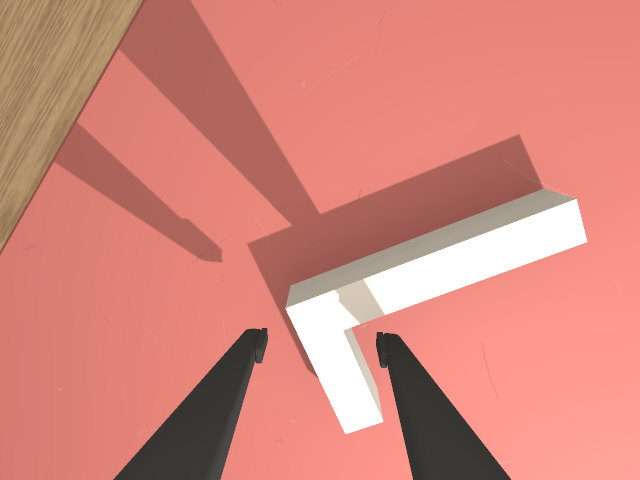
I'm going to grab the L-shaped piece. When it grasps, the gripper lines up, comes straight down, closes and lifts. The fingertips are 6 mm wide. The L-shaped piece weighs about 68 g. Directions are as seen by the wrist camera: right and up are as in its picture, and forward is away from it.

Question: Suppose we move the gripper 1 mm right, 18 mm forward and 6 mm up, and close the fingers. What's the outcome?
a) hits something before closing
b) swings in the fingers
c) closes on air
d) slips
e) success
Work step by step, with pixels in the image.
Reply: Open fingertips: (276, 312) and (373, 316)
Their height above the table: 10 mm
Way in: clear.
The fingers overlap it by 15 mm from their tips.
Width at the pads: 21 mm
Once gripped, the pads press on it about 20° from head-on.
Weight: about 68 g
Center of mass: (399, 297), 33 mm horizontally from the middle of where it's gripped
The pads can hold that.
Answer: e

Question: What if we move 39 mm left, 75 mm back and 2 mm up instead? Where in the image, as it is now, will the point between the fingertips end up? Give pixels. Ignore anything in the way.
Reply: (146, 407)

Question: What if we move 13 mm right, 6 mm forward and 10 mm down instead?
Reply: (353, 357)

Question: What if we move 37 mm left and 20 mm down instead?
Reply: (230, 384)

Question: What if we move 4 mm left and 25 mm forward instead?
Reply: (312, 323)
